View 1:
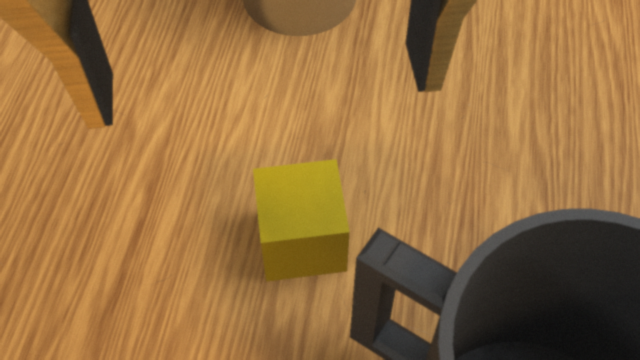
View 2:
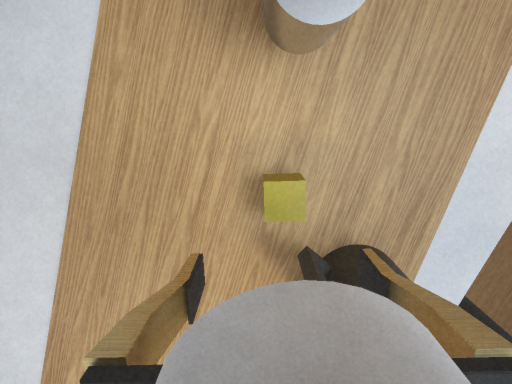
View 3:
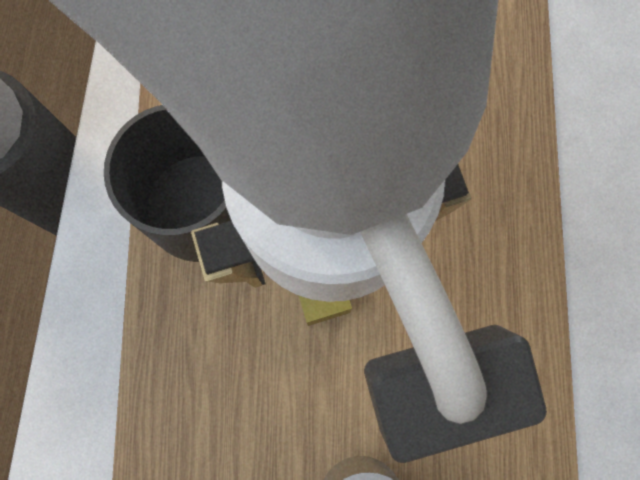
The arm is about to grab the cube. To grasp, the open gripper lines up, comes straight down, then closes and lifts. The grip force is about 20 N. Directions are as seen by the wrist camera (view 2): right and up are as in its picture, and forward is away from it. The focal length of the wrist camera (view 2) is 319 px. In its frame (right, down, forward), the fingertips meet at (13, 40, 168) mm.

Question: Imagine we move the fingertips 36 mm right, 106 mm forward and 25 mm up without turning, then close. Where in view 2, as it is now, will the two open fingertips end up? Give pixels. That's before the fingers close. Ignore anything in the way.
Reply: (266, 209) and (360, 207)

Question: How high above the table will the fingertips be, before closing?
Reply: 7 mm

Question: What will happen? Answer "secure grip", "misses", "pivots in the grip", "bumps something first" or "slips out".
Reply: bumps something first

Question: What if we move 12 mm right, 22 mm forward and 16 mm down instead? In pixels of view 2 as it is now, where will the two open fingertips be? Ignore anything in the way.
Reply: (229, 285) and (365, 282)

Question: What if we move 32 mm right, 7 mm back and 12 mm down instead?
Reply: (264, 294) and (424, 290)

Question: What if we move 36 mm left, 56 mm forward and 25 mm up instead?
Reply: (166, 214) and (280, 211)

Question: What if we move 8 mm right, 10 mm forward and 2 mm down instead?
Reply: (221, 267) and (366, 263)

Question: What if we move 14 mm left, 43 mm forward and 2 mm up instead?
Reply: (193, 249) and (315, 246)

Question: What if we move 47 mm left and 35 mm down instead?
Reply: (116, 335) and (268, 331)

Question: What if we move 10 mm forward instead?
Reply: (207, 264) and (351, 260)

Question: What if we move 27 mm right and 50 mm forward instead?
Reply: (255, 251) and (373, 248)
